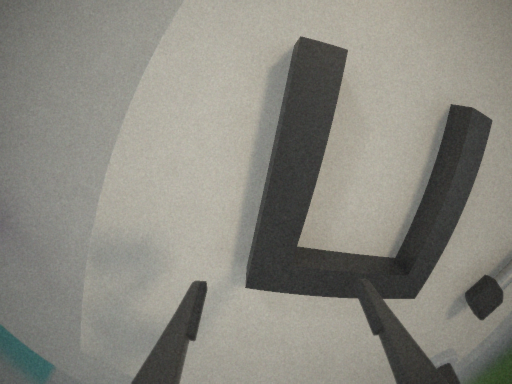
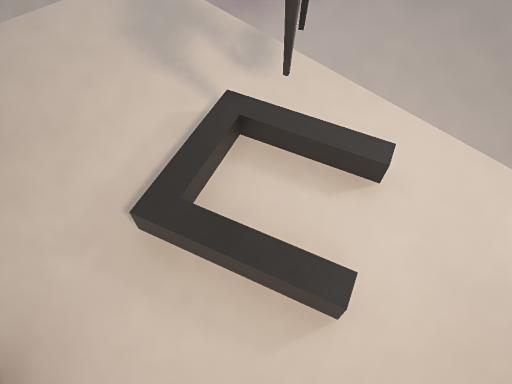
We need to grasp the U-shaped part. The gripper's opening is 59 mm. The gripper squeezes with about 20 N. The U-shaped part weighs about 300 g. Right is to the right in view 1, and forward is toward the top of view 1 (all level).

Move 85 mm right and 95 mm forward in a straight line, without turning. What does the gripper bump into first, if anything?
Nothing
